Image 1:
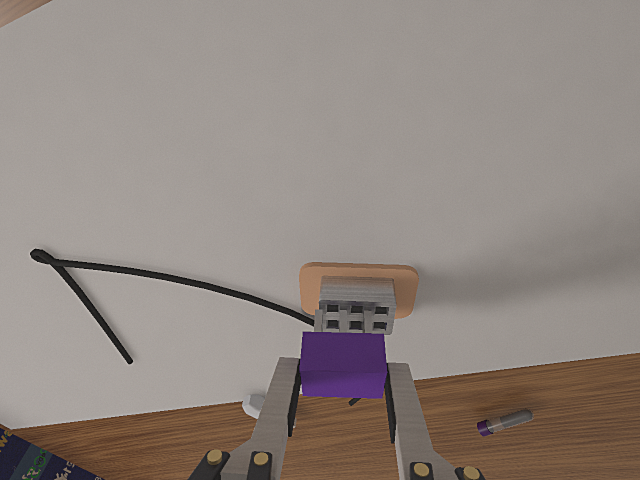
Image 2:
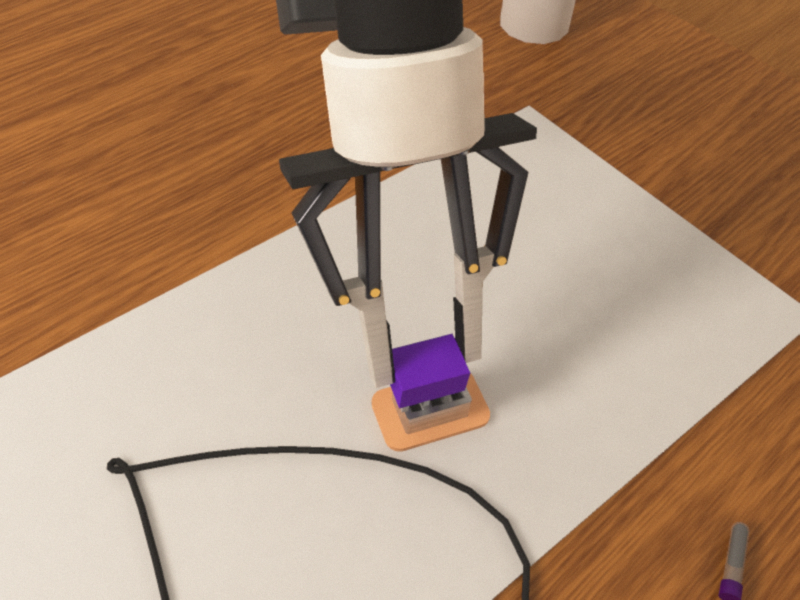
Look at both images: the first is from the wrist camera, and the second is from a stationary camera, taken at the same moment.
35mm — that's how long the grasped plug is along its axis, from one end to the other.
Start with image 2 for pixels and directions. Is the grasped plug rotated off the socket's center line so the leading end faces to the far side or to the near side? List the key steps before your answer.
Leading end at [420, 393]
30 mm back along its center line: [427, 365]
If it were straight, that would be at [424, 363]
The difference has a component of 2.1 px to the near side
At about 1.61 px/mm, that's 2.1 / 1.61 = 1.3 mm
Its back end leans asin(1.3 / 30) = 2° that way, so its leading end points to the far side
So: Far side
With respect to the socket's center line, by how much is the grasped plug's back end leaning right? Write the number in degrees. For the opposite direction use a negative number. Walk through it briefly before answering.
Leading end at [420, 393]
30 mm back along its center line: [427, 365]
If it were straight, that would be at [424, 363]
The difference has a component of 2.9 px right
At about 1.94 px/mm, that's 2.9 / 1.94 = 1.5 mm
Its back end leans asin(1.5 / 30) = 3° that way, so its leading end points left
So: +3
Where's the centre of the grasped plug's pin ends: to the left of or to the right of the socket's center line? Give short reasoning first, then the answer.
Leading end at [420, 393], socket at [432, 391]
Gap along the axis ≈ 1.0 mm
Pushed straight in, it lands at [420, 394]
Its miss has a component of 10.9 px left
Scale that way ≈ 1.82 px/mm
Offset = 10.9 / 1.82 = 6.0 mm
So: Left
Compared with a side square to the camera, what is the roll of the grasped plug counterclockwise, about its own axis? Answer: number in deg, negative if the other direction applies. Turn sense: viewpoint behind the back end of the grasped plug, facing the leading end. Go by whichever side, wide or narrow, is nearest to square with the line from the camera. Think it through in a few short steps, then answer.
Across its leading end, its midline runs from [397, 400] to [444, 387]
Square to the camera, that would run from [396, 387] to [445, 399]
So it's rolled about 32° counterclockwise
So: +32
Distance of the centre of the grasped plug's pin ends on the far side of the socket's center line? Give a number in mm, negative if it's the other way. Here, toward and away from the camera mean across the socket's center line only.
-3.4
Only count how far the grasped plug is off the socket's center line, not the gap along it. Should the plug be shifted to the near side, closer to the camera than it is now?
No
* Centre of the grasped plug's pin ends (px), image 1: [342, 319]
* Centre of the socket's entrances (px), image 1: [356, 318]
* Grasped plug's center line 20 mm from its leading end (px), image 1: [342, 355]
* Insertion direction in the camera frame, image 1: [0.07, -0.65, 0.76]
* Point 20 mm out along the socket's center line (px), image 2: [435, 371]
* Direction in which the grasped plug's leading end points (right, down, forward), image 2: [-0.09, 0.58, 0.81]
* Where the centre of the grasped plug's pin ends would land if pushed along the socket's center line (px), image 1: [342, 317]
